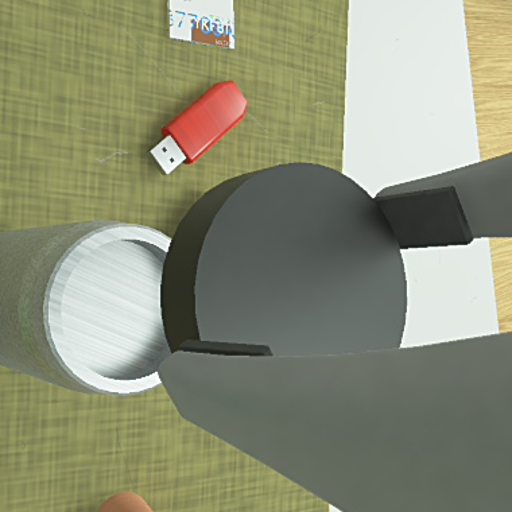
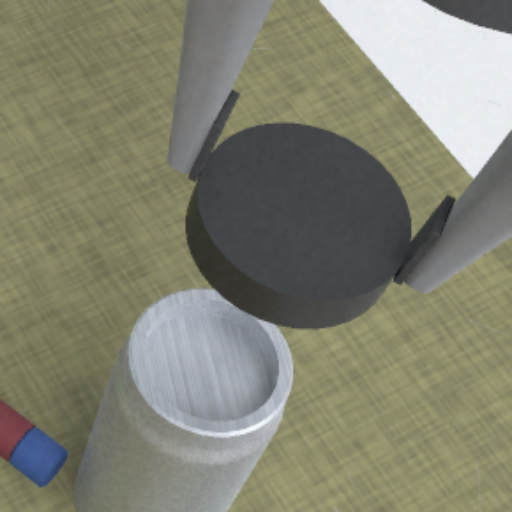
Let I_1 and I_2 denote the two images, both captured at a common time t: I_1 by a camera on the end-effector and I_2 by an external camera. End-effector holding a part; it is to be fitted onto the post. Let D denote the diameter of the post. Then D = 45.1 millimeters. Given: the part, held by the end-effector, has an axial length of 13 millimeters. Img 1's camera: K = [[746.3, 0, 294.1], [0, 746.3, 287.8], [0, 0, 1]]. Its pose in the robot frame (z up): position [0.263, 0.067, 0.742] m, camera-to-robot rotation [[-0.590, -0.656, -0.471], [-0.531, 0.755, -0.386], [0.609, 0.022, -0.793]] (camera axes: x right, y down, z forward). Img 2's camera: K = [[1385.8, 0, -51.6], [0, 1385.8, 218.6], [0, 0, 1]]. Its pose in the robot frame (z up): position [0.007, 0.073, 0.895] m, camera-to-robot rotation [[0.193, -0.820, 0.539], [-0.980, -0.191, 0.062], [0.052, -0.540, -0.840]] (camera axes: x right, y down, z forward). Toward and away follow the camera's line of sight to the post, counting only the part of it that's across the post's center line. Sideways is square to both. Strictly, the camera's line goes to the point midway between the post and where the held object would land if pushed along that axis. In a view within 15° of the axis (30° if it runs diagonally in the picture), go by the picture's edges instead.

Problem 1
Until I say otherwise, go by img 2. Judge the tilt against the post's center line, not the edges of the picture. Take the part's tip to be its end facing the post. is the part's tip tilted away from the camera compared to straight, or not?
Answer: no
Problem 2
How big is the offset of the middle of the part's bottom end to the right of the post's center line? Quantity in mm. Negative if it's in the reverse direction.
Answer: 4
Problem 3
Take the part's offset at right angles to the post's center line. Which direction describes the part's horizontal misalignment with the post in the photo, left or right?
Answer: Right
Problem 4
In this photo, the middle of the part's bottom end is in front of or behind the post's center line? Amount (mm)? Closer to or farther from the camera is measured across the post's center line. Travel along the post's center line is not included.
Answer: 3 mm behind
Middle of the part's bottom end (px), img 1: (272, 296)
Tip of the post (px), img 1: (130, 309)
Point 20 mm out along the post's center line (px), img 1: (166, 313)
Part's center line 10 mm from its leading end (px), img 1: (303, 296)
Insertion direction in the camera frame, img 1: [-0.61, -0.02, 0.79]
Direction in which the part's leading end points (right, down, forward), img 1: [-0.60, 0.02, 0.80]
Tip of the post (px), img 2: (211, 358)
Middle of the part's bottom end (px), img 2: (288, 238)
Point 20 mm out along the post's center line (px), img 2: (227, 323)
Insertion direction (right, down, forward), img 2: [-0.05, 0.54, 0.84]
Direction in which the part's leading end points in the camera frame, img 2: [-0.08, 0.56, 0.82]
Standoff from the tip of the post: 60 mm
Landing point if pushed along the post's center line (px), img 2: (231, 356)
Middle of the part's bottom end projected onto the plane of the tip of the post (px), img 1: (137, 289)
